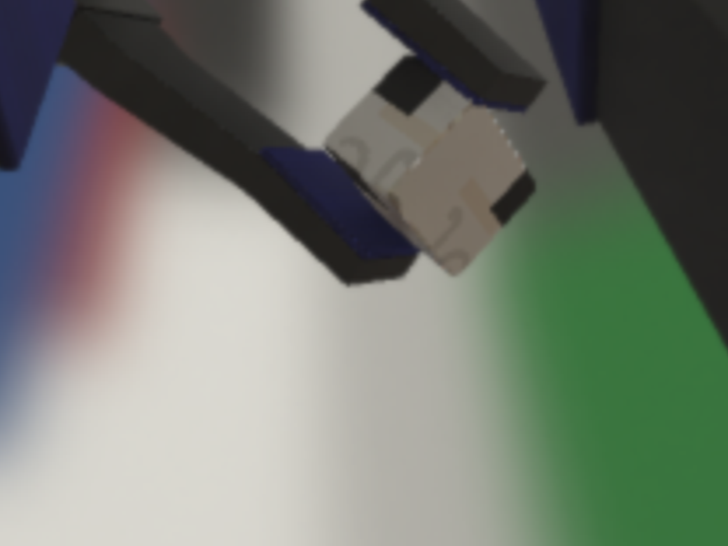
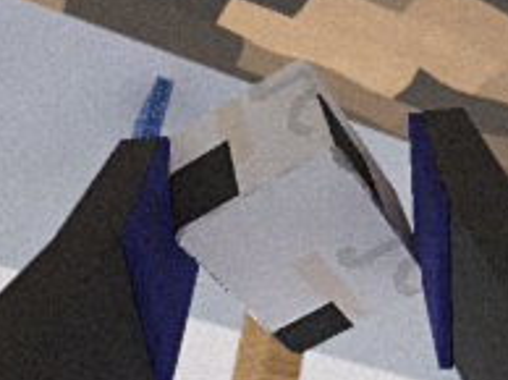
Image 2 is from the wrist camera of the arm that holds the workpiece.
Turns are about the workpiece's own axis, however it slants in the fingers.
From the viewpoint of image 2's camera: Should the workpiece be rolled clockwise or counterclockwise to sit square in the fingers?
clockwise

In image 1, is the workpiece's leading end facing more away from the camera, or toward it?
toward
